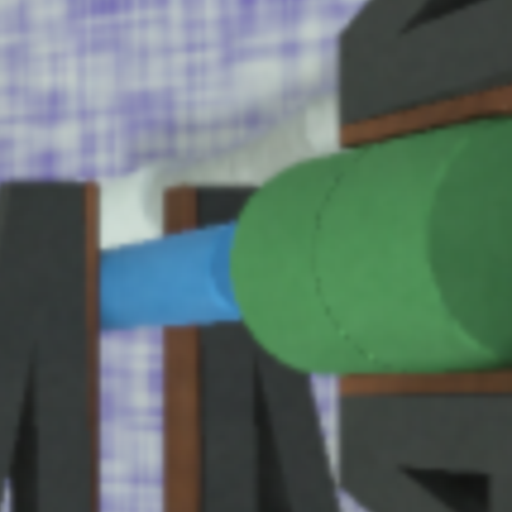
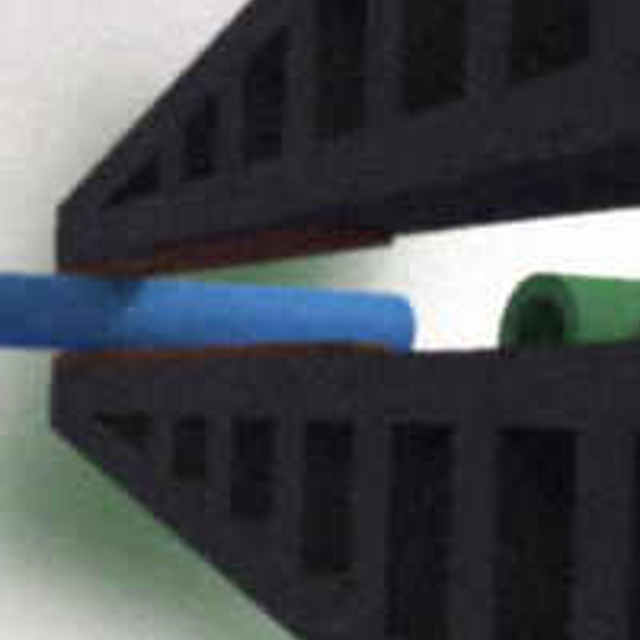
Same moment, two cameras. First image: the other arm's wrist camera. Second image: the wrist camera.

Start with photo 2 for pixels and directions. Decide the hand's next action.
It's lined up and straight, so slide it straight in.
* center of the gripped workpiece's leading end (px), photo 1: [251, 269]
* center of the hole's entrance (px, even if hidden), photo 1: [333, 266]
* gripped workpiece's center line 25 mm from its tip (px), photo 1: [119, 288]
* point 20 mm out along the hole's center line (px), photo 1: [204, 281]
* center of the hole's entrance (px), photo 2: [536, 342]
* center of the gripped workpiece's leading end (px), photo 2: [401, 329]
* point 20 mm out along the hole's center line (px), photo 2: [291, 327]
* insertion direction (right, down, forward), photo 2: [0.94, 0.04, 0.33]
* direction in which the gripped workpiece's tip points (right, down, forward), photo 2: [0.94, 0.03, 0.34]
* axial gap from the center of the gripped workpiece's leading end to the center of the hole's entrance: 1.11 cm
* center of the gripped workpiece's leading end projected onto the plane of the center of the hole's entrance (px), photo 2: [534, 337]
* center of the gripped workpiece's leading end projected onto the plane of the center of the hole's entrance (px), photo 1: [326, 259]
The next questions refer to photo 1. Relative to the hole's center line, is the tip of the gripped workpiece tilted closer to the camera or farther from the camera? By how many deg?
closer, 1 deg
